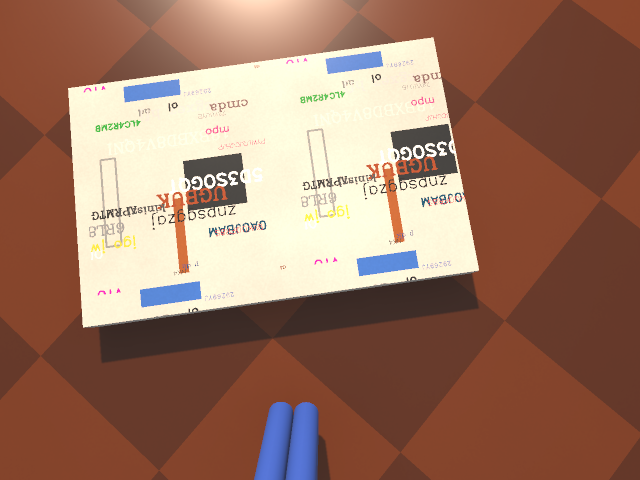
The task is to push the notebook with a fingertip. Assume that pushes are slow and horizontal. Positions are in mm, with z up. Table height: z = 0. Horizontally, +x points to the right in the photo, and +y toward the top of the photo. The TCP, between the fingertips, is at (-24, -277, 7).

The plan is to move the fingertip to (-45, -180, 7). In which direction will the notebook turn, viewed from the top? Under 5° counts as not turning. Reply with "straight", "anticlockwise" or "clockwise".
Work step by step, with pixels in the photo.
The push goes from (293, 431) to (237, 144).
In the photo, it goes mostly up.
The center of mass is at (267, 180).
The push's line passes left of the center of mass.
Pushing up, left of the center of mass, turns it clockwise.
Answer: clockwise

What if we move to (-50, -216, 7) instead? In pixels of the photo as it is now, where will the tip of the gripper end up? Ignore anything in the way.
(218, 243)
